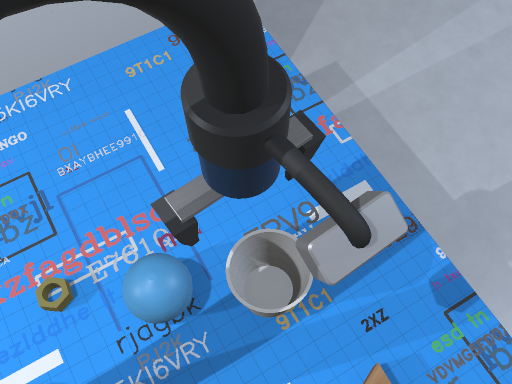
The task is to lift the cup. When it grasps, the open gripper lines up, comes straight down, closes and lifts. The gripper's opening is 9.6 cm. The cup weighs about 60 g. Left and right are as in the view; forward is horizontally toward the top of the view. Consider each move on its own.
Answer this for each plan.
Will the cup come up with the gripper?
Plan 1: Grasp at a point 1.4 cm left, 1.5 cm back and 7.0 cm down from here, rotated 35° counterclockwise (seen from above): No.
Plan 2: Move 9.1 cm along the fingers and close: No.
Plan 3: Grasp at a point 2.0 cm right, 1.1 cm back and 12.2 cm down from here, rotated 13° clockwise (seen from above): Yes.
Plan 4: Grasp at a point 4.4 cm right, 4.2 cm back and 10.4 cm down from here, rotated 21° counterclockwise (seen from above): Yes.
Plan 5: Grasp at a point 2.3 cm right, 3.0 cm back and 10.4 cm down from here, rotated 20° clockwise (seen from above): Yes.
